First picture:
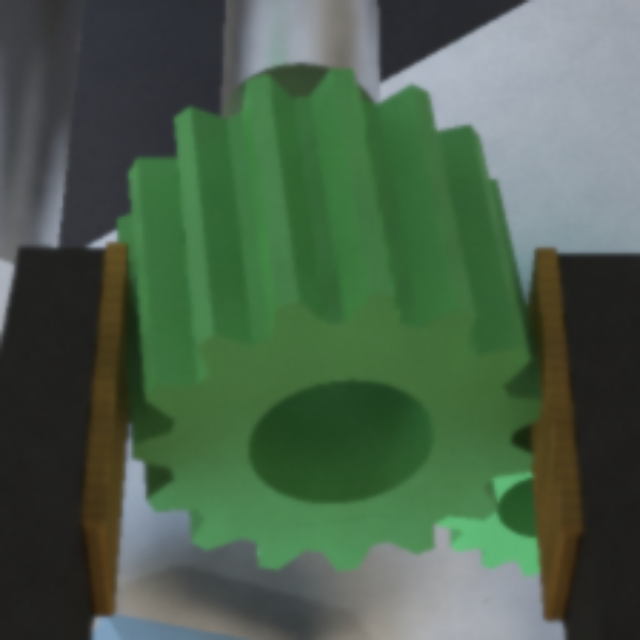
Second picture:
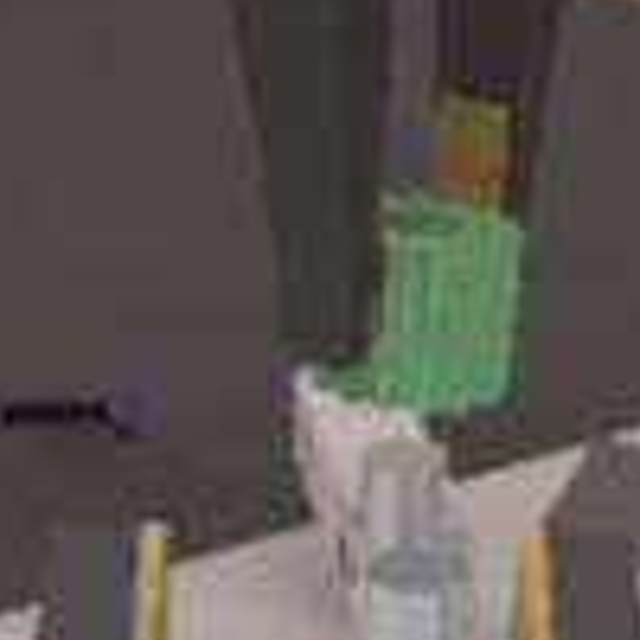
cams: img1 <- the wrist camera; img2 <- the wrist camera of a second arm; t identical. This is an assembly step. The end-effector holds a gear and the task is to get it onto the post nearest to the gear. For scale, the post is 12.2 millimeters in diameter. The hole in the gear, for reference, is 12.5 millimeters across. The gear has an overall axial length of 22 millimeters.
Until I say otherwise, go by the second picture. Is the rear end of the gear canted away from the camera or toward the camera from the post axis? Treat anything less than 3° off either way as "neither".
Away
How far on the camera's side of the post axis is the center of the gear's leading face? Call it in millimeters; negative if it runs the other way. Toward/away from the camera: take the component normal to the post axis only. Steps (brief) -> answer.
The second picture: leading end at (405, 380), post at (403, 455)
The first picture: leading end at (308, 221), post at (300, 127)
Let g be the gap along the axis, d the offset away from the second picture's camera, and s the offset to the right in the second picture
s ≈ 0.0 mm
In the second picture it looks 10.1 mm out along the axis: 0.9 g + 0.43 d = 10.1
In the first picture it looks 0.7 mm across the axis (right is positive): 0.83 d + 0.56 s = 0.7
Solving: g = 10.8 mm, d = 0.8 mm
So: -0.8
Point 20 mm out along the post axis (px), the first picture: (298, 316)
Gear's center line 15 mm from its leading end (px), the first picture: (331, 372)
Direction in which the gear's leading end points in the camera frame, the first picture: [-0.10, -0.80, 0.59]
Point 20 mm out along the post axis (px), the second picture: (406, 318)
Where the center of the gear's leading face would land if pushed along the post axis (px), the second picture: (403, 452)
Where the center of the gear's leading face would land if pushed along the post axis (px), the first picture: (309, 123)
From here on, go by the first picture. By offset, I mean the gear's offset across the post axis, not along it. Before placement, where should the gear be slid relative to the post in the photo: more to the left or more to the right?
It should be slid more to the left.
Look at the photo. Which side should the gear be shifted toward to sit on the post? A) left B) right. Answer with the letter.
A
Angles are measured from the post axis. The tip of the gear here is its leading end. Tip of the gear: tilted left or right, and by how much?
Left by 6°
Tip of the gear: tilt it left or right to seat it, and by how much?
Right by 6°
